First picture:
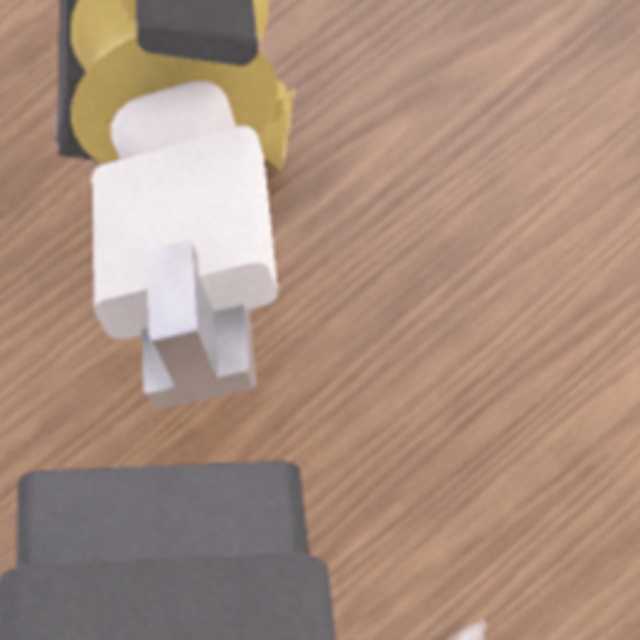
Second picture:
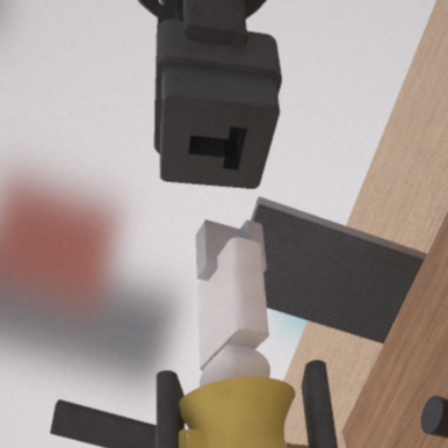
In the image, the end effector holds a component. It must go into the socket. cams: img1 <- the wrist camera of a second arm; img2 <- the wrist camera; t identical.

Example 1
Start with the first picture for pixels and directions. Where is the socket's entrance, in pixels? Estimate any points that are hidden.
(161, 535)

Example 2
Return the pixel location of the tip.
(189, 368)

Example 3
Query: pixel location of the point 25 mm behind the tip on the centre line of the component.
(179, 207)

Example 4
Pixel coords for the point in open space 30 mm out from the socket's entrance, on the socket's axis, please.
(152, 311)

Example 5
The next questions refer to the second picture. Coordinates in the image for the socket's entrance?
(216, 147)

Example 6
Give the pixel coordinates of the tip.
(225, 232)

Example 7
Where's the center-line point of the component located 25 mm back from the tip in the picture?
(230, 325)

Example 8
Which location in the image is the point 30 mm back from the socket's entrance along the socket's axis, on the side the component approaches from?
(222, 246)

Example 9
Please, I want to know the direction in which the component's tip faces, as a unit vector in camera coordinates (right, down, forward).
[-0.07, -0.90, 0.43]

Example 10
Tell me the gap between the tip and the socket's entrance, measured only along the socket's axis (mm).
22.9

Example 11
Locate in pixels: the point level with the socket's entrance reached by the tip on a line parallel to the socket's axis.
(220, 160)

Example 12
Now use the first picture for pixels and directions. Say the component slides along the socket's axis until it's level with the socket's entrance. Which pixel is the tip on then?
(199, 541)

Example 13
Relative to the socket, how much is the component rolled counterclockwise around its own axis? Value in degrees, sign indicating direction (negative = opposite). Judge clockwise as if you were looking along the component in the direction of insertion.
-16

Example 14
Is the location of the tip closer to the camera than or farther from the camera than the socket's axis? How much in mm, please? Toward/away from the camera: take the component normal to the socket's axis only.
1.7 mm farther

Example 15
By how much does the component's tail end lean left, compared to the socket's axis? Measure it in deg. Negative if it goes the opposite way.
0
